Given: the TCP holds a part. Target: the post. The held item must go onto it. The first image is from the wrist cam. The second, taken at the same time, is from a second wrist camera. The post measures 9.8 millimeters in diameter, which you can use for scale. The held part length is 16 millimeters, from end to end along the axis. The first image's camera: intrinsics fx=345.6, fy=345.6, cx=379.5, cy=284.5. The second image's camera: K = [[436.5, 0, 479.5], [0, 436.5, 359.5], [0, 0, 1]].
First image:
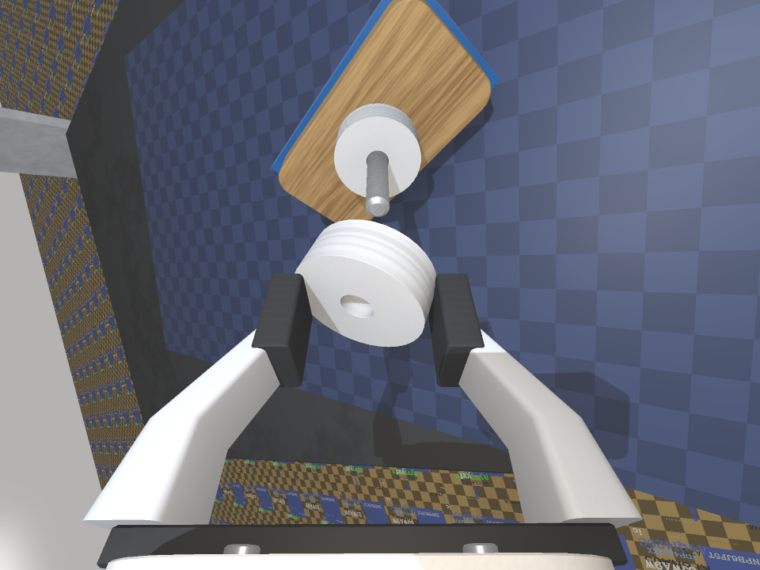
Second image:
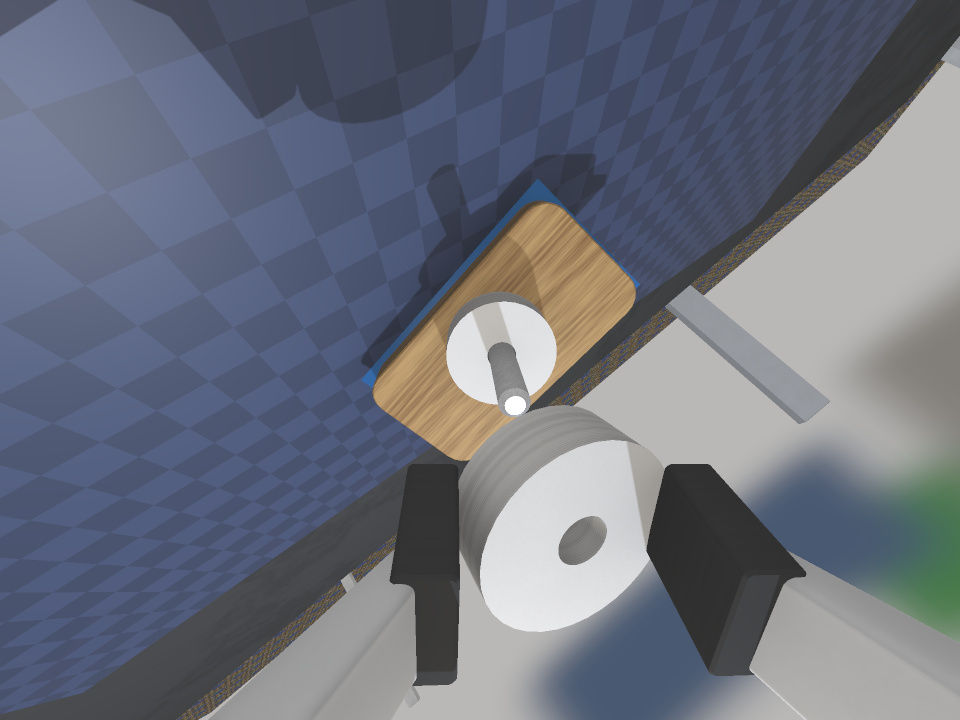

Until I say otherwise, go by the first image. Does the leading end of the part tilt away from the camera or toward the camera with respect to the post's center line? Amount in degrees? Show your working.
Leading end at (374, 270)
10 mm back along its center line: (363, 293)
If it were straight, that would be at (374, 293)
The difference has a component of 1.3 px away from the camera
At about 2.14 px/mm, that's 1.3 / 2.14 = 0.6 mm
Its tail end leans asin(0.6 / 10) = 3° that way, so its leading end points toward the camera
Answer: 3 degrees toward

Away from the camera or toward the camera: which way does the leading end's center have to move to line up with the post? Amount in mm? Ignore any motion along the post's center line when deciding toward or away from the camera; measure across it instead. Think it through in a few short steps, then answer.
The first image: leading end at (374, 270), post at (377, 209)
The second image: leading end at (540, 493), post at (515, 405)
Let g be the gap along the axis, d the offset away from the first image's camera, and s the offset to the right in the first image
s ≈ -1.0 mm
In the first image it looks 19.5 mm out along the axis: 0.57 g + 0.82 d + 0.01 s = 19.5
In the second image it looks 19.7 mm out along the axis: 0.49 g - 0.83 d - 0.26 s = 19.7
Solving: g = 36.7 mm, d = -1.7 mm
Answer: 1.7 mm away

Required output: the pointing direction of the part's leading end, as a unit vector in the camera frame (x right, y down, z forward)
[0.33, -0.73, 0.60]

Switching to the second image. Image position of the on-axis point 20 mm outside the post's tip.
(525, 443)

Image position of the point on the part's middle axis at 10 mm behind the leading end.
(566, 522)

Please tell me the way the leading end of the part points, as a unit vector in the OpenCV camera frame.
[-0.38, -0.31, 0.87]

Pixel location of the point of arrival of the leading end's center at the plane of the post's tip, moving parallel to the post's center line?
(518, 411)

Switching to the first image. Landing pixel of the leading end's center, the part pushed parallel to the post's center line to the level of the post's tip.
(374, 205)
